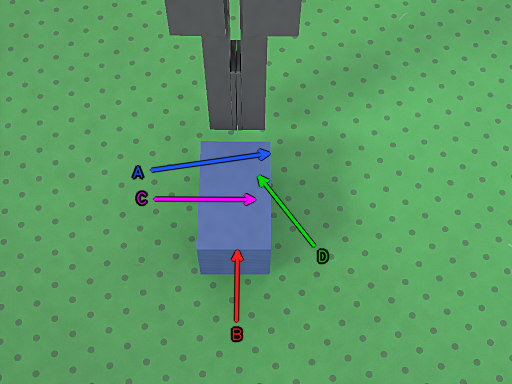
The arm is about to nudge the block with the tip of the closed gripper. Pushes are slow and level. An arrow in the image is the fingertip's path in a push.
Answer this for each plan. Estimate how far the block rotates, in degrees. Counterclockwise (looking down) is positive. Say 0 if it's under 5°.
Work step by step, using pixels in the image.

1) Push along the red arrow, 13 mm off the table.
Center of mass: (235, 208)
Path: (236, 320) to (237, 251)
Looking along the push, its line passes 1 mm right of the center of mass.
That leaves almost no lever to turn it.
Answer: 0
